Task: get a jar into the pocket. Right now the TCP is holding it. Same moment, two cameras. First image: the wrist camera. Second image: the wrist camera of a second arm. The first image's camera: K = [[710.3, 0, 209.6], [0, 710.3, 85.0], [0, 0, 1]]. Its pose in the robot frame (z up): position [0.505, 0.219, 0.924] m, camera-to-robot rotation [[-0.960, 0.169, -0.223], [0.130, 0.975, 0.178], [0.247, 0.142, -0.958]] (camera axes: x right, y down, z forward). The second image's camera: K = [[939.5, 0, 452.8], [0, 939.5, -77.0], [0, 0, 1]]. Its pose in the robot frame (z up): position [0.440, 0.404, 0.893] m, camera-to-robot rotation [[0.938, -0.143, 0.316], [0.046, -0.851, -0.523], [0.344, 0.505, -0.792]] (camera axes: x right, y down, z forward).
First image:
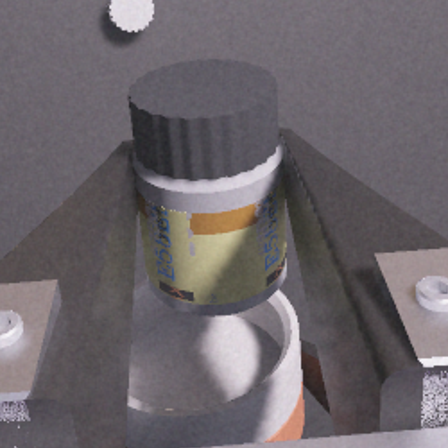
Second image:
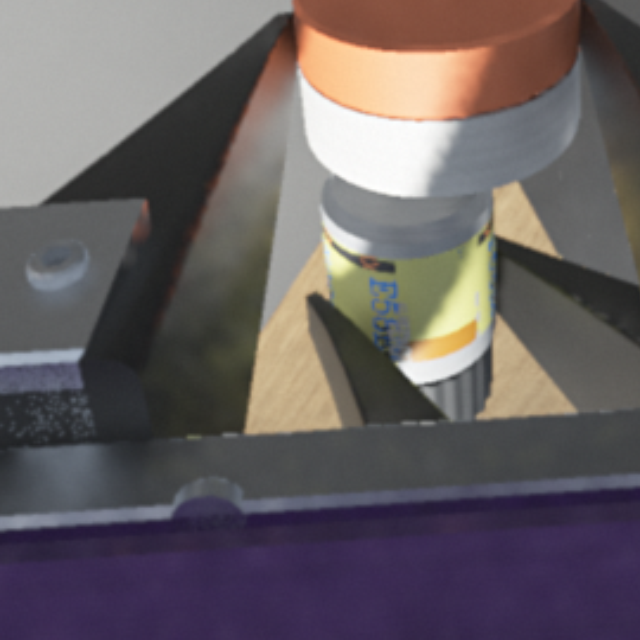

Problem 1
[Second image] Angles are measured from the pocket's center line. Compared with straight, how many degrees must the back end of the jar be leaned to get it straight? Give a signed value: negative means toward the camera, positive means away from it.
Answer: +2°
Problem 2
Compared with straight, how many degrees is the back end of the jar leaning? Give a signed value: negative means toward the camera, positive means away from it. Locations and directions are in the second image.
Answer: -2°
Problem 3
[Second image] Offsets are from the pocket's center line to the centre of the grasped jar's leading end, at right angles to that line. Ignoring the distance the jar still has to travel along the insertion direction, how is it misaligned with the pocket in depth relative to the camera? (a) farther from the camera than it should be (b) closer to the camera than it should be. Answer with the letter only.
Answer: b
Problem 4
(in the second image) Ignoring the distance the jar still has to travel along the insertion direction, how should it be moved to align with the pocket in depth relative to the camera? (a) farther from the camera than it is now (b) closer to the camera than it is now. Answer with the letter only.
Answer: a
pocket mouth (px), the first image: (193, 331)
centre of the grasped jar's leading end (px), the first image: (217, 275)
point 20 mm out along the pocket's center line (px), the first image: (183, 252)
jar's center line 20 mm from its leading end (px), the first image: (210, 193)
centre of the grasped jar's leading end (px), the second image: (406, 178)
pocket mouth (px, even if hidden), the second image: (442, 112)
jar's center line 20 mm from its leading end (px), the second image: (412, 276)
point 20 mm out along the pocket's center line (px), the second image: (448, 212)
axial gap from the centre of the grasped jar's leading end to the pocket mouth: 11.9 mm
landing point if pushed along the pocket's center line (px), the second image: (402, 118)
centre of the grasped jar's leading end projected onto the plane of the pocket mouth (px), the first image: (222, 320)
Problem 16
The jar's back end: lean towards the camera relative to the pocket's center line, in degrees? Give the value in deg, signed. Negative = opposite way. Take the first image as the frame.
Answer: 1
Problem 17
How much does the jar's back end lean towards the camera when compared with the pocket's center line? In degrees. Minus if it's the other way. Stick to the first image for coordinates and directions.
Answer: 1
